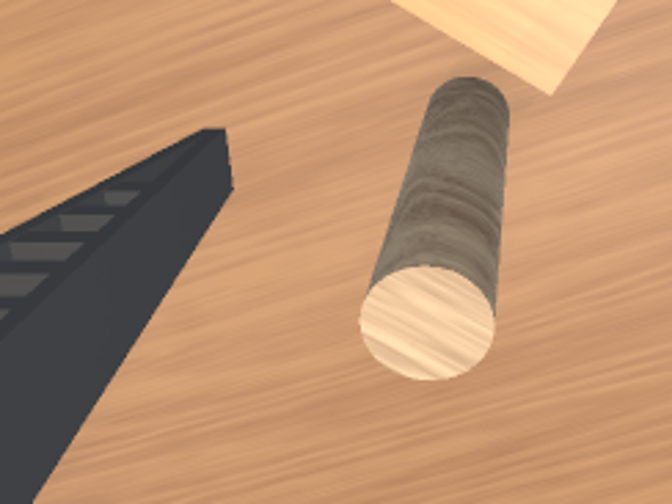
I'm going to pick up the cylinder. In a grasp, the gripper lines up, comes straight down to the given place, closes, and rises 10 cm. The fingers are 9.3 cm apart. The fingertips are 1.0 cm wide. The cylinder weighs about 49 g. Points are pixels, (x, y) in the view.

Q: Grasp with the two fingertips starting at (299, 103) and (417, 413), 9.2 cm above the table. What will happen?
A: A finger catches its edge, and pushes it aside.
